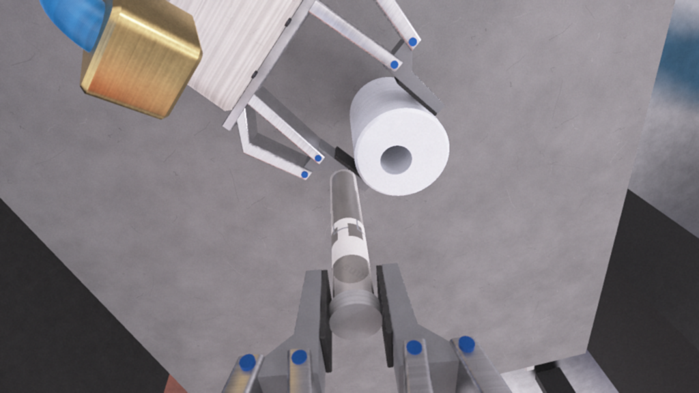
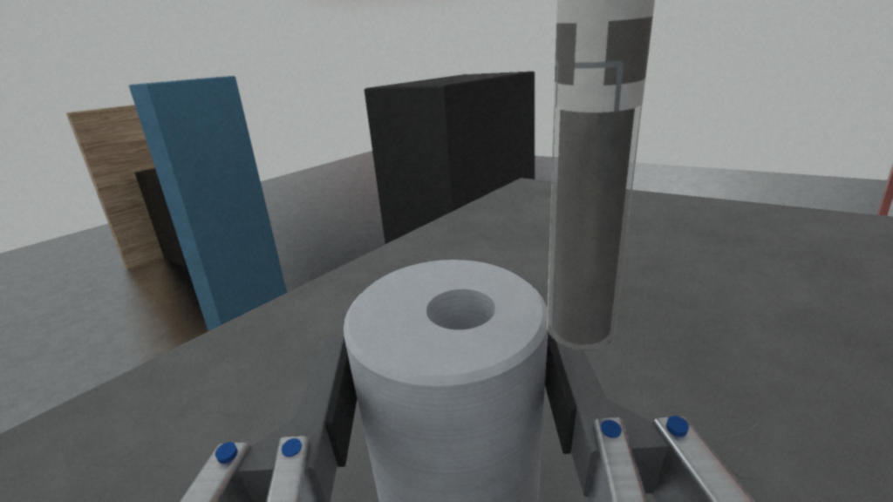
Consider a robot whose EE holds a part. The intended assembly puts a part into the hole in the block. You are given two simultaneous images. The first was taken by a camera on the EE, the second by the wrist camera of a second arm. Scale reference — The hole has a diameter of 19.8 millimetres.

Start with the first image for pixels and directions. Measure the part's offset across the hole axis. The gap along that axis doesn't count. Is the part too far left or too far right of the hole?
left

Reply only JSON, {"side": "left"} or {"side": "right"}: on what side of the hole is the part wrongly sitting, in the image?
{"side": "left"}

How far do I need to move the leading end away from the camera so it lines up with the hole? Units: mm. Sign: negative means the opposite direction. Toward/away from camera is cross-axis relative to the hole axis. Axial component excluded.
-3.7

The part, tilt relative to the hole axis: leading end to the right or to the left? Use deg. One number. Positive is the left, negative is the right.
1

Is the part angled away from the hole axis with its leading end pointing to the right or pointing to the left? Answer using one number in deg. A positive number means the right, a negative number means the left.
-1
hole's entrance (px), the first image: (396,160)
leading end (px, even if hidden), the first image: (343,179)
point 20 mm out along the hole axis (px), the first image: (401,175)
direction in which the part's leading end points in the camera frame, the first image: [-0.06, -0.51, 0.86]
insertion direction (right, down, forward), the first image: [-0.04, -0.51, 0.86]
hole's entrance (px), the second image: (460,308)
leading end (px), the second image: (580,331)
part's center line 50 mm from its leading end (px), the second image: (595,123)
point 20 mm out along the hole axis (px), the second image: (457,246)
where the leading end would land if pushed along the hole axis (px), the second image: (578,346)
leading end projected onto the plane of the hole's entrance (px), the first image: (342,176)

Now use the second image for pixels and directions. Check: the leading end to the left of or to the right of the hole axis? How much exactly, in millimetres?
right, 31.1 mm

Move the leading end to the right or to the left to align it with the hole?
left
